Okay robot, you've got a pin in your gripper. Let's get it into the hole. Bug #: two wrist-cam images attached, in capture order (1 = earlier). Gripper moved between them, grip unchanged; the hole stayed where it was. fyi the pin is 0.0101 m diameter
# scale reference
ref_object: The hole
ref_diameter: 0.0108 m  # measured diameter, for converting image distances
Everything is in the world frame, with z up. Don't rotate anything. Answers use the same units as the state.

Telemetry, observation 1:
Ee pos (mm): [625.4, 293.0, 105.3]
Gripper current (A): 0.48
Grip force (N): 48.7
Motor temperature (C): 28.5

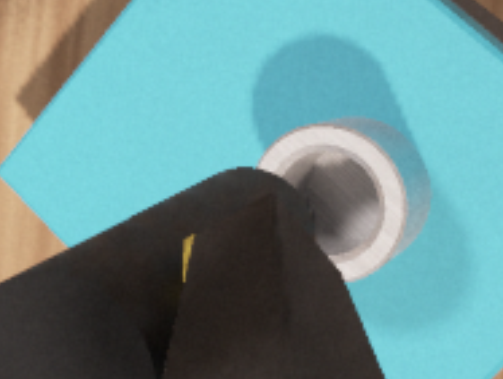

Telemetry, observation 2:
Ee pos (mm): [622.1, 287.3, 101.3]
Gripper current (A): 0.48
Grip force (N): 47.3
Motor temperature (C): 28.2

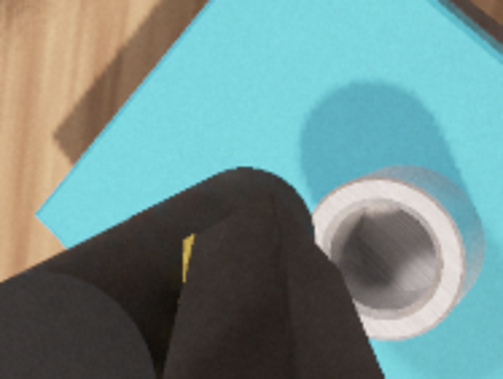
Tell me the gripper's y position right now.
287.3
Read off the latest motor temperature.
28.2 C
